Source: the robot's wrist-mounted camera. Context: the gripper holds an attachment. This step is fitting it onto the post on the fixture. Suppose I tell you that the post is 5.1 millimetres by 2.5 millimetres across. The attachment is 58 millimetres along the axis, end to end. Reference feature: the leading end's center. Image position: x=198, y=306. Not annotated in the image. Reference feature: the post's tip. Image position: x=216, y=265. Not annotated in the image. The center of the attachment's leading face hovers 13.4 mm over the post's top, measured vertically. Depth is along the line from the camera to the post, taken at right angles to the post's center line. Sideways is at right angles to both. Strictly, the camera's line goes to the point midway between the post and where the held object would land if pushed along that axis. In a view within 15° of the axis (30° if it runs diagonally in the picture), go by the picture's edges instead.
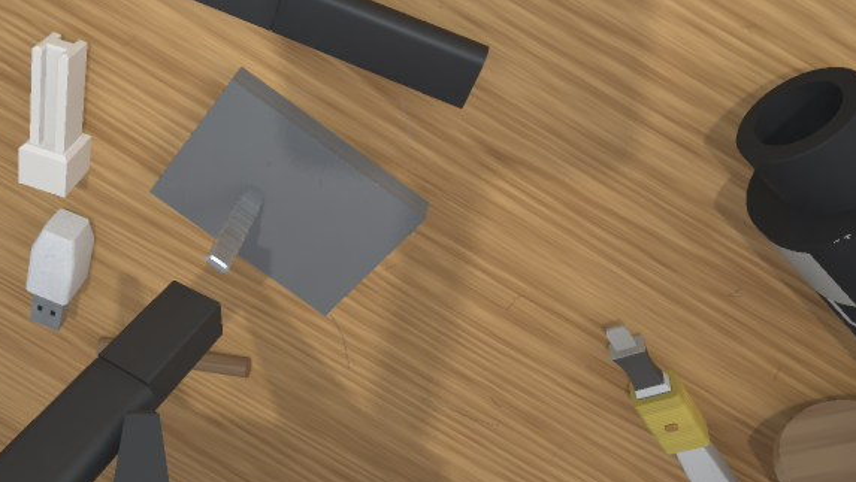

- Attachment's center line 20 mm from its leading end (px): x=118, y=391
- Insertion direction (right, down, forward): [0.25, -0.43, 0.87]
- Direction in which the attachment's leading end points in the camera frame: [0.53, -0.44, 0.73]
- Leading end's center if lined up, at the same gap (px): x=190, y=315
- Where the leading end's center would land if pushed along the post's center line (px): x=224, y=256

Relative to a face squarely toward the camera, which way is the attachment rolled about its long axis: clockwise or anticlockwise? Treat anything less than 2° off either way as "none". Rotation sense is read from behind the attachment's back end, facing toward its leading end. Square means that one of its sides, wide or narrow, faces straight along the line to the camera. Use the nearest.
Anticlockwise

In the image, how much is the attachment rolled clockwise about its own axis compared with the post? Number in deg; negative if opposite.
-32

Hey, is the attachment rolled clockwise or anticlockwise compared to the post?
Anticlockwise

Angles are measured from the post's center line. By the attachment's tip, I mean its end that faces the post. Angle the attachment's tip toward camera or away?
away

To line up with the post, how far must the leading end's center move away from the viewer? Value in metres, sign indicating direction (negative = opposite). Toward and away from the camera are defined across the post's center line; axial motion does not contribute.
0.003

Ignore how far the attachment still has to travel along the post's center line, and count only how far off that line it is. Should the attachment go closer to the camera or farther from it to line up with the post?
Farther

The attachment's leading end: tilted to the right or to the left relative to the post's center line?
Right

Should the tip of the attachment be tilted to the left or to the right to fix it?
The tip should be tilted to the left.

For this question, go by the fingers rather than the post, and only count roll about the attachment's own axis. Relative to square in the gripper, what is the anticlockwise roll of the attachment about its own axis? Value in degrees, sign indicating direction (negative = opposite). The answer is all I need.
3
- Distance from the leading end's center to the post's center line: 0.003 m
